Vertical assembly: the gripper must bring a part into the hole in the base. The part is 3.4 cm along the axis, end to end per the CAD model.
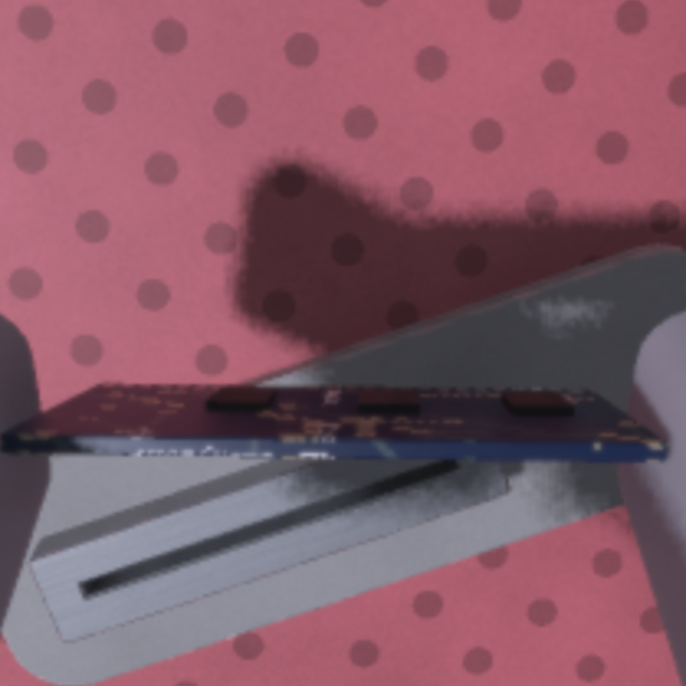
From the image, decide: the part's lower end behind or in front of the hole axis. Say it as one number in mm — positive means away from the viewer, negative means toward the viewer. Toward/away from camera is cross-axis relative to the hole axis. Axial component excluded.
-26

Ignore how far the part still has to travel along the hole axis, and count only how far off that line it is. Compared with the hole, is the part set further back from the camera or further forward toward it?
Further forward
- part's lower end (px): [344, 393]

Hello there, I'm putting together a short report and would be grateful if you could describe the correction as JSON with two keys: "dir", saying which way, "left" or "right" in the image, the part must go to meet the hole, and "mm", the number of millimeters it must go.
{"dir": "left", "mm": 10}
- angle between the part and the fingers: 28°

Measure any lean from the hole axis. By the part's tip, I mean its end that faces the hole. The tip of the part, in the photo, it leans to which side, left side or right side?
right

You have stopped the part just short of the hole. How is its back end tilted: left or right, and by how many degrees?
Left, 4°
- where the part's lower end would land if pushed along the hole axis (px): [334, 336]
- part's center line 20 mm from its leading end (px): [337, 421]

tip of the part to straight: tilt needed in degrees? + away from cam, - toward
-9°

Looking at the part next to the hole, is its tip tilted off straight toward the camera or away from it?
Its tip is tilted off away from the camera.

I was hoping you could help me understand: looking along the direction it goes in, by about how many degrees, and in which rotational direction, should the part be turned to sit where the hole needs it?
19° counterclockwise
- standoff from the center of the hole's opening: 26 mm
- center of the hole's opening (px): [270, 527]
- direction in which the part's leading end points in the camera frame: [0.03, -0.07, 1.00]
